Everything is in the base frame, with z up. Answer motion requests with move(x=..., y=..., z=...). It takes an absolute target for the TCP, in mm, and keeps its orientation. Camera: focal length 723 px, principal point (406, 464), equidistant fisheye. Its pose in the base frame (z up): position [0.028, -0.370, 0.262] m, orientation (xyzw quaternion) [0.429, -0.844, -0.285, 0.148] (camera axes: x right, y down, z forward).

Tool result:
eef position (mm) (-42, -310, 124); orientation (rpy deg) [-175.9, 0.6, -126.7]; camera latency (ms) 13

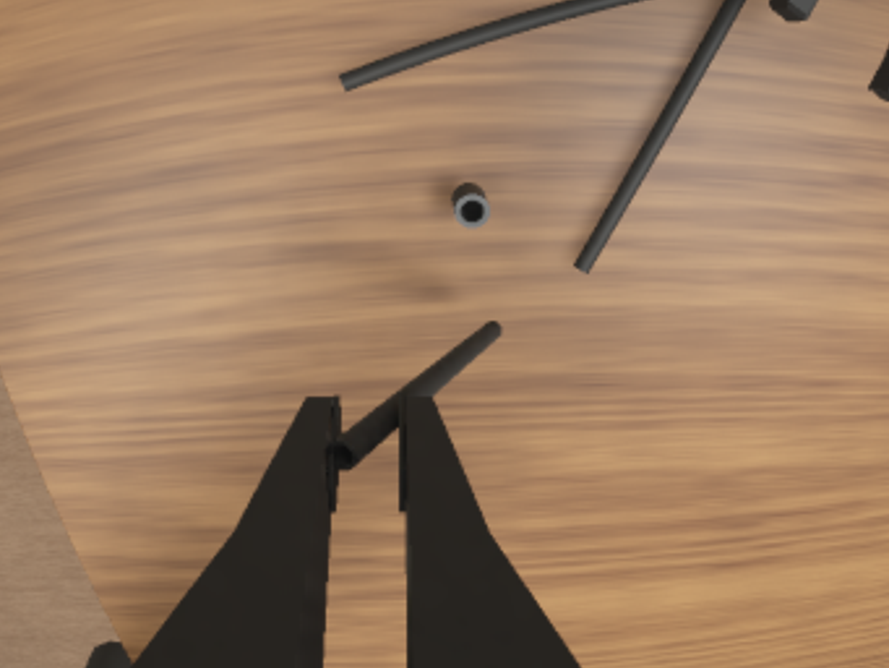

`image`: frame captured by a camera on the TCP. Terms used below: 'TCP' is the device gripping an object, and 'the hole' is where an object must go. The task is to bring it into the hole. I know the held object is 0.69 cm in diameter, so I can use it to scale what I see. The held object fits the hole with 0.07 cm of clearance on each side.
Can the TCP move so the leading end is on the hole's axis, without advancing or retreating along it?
move(x=-5, y=-327, z=124)
